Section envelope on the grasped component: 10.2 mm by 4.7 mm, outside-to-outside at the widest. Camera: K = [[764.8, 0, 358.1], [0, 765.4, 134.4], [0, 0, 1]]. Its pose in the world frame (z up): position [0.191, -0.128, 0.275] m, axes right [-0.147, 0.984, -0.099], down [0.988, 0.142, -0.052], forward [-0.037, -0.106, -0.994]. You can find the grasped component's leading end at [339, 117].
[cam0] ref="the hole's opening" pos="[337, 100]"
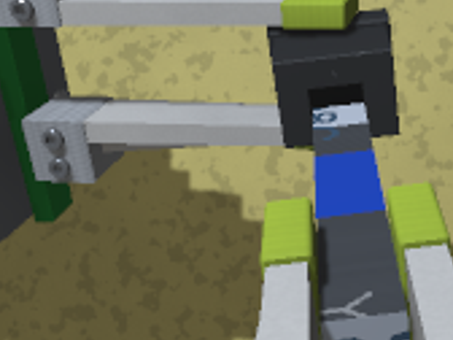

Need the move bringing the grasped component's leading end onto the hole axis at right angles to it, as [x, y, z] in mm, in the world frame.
[0.0, 0.0, 0.0]
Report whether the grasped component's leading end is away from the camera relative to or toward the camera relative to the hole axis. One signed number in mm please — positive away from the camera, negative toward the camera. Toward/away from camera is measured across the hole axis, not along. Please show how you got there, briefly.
Tip at [339, 117], hole at [337, 100]
Gap along the axis ≈ 9.2 mm
Pushed straight in, it lands at [337, 100]
Its miss has a component of 0.0 px away from the camera
Scale that way ≈ 4.49 px/mm
Offset = 0.0 / 4.49 = 0.0 mm
Final answer: 0.0
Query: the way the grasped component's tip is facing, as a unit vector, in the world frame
[-0.42, -0.22, -0.88]
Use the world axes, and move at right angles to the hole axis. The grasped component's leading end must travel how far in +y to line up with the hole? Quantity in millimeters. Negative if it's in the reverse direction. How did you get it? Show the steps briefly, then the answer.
Move right ≈ 0.0 mm, along [-0.27, 0.96, -0.11]
Move away from the camera ≈ 0.0 mm, along [0.87, 0.19, -0.46]
y: 0.0 × 0.96 + 0.0 × 0.19 = 0.0 mm
Final answer: 0.0
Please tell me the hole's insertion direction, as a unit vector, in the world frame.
[-0.42, -0.22, -0.88]
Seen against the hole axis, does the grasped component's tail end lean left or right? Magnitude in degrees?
0°
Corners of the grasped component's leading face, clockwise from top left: [312, 109], [363, 102], [366, 124], [315, 131]
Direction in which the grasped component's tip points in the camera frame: [-0.07, -0.40, 0.91]
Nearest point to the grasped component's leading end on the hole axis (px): [339, 117]
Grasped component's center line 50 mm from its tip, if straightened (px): [356, 254]
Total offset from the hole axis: 0.0 mm
